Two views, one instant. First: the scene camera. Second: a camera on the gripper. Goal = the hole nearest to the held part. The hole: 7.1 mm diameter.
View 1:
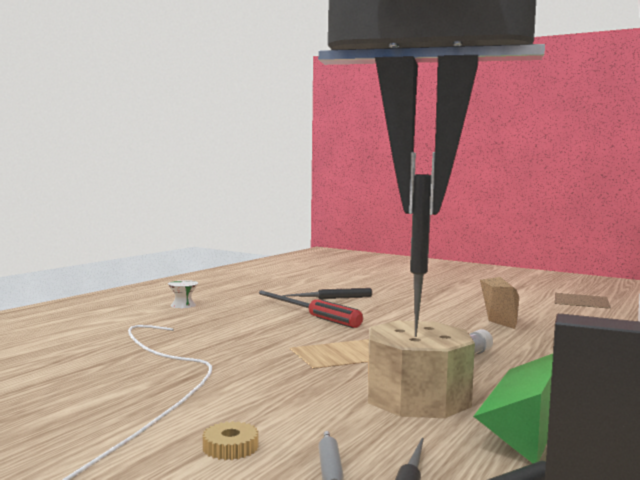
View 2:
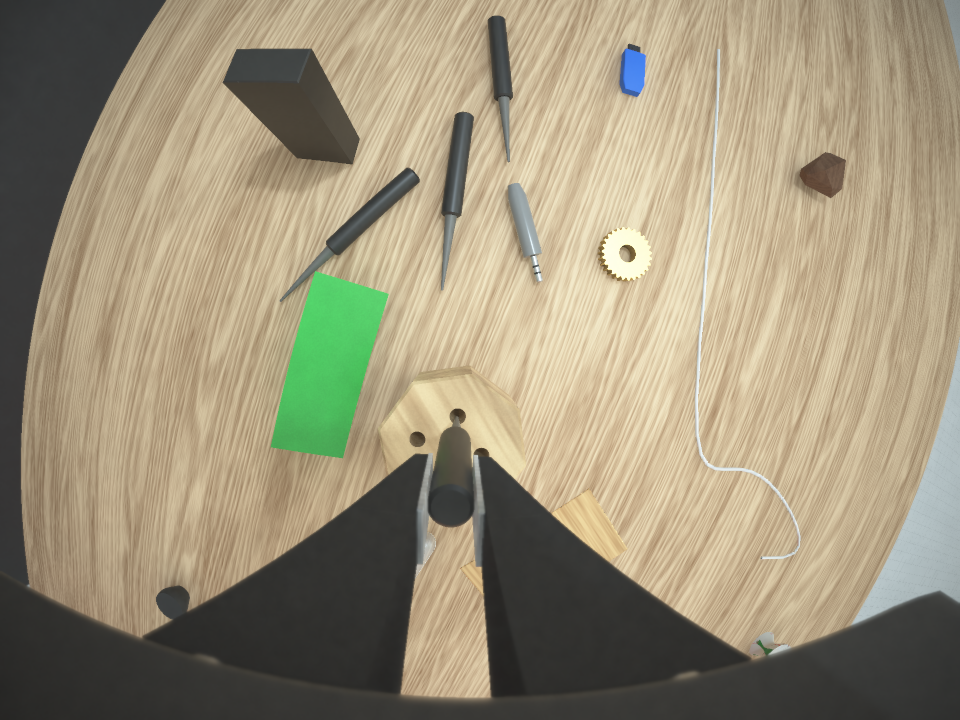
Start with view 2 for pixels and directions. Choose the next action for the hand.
It's lined up and straight, so guide it straight in.

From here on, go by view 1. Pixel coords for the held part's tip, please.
(415, 336)

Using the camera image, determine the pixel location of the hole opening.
(415, 339)

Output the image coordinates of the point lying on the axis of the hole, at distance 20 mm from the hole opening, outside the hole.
(416, 306)

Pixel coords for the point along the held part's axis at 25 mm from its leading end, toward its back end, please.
(417, 295)

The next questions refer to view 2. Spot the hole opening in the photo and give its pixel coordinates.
(457, 416)

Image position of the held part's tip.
(456, 417)

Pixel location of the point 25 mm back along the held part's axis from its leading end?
(455, 431)

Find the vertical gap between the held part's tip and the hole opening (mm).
1.8 mm

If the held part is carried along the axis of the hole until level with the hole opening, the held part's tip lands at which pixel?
(456, 416)

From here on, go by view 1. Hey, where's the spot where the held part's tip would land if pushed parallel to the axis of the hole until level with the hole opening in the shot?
(415, 339)
